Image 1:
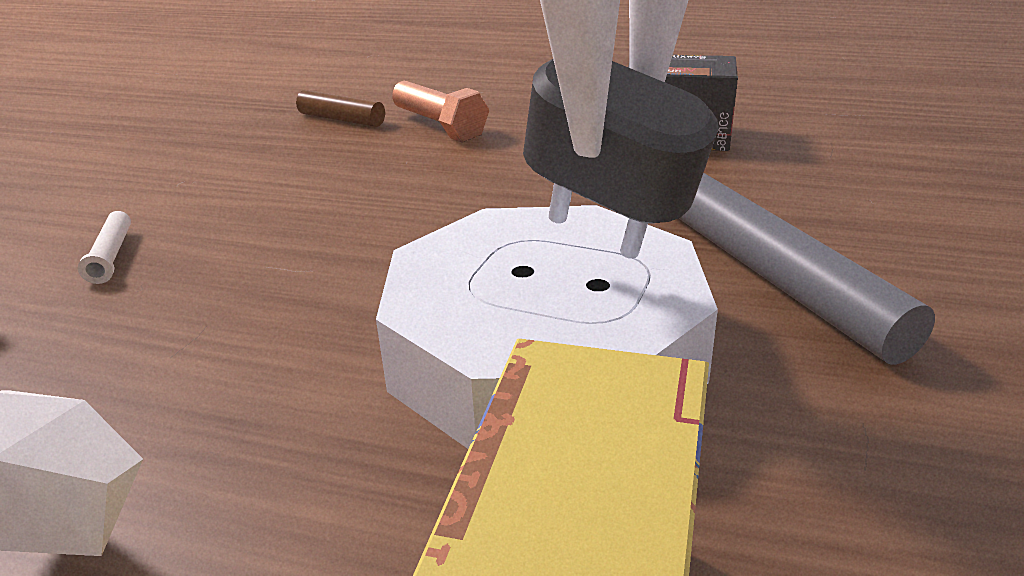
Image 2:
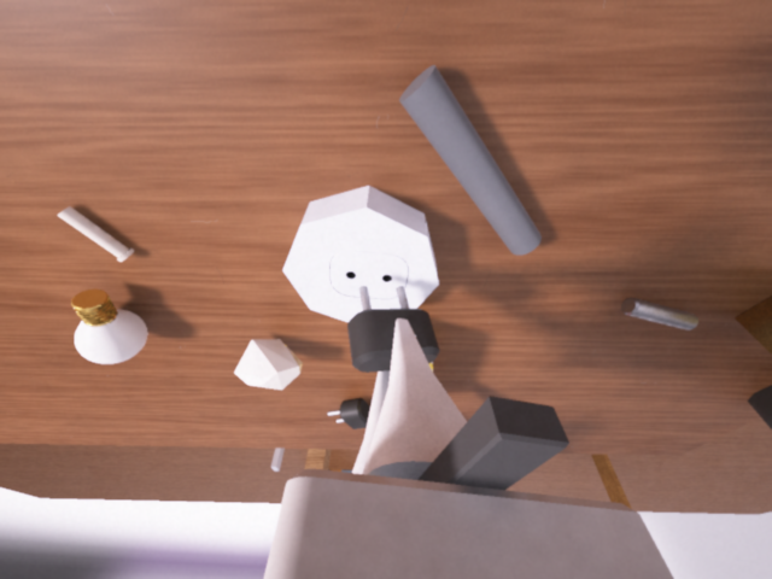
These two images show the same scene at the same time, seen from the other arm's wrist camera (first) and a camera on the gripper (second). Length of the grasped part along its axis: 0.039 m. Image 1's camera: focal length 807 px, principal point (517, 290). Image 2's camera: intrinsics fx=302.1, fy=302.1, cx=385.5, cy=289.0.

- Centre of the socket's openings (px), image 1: (559, 278)
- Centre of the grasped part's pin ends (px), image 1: (592, 235)
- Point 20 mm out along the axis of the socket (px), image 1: (559, 202)
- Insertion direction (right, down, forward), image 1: [0.03, 0.85, 0.53]
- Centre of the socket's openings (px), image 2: (368, 276)
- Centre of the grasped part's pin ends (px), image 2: (382, 287)
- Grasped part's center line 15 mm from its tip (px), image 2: (387, 313)
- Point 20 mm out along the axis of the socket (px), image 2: (366, 304)
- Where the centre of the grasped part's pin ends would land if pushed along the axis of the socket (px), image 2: (382, 272)
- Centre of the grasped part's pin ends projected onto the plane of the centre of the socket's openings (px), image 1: (591, 275)

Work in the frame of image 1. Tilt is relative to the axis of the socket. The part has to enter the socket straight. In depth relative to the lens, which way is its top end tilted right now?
Toward the lens

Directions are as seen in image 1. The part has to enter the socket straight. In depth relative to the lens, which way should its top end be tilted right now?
Away from the lens

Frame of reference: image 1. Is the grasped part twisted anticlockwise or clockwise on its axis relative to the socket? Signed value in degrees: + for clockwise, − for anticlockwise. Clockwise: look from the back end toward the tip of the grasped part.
8.7

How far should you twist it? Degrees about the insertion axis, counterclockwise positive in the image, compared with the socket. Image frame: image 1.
+8.7

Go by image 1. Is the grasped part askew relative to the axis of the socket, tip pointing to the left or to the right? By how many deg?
8.6 degrees left

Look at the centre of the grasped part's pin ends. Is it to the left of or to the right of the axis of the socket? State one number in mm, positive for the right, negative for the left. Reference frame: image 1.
7.7

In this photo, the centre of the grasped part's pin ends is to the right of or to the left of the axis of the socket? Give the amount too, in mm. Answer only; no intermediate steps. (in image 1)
7.7 mm right

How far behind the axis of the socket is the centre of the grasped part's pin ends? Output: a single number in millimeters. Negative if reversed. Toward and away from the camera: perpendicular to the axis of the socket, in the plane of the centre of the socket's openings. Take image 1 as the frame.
1.2

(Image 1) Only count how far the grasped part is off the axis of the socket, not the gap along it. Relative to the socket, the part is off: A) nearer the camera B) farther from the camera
B

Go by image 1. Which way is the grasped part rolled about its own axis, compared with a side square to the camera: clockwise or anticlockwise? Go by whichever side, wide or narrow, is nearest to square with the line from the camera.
Clockwise
